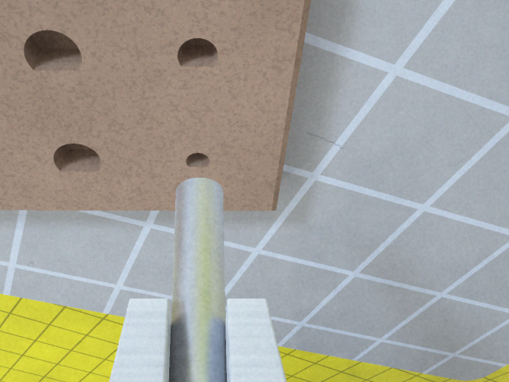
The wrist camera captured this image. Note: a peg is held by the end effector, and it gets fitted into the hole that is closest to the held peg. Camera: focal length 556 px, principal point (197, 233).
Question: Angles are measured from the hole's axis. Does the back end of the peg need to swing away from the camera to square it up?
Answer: No

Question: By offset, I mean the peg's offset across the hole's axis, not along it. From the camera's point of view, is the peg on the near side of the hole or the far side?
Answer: The far side.

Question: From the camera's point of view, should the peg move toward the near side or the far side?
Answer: Toward the near side.

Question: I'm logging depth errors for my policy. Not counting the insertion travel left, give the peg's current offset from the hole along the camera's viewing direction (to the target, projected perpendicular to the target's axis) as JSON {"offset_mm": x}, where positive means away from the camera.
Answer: {"offset_mm": 2.3}
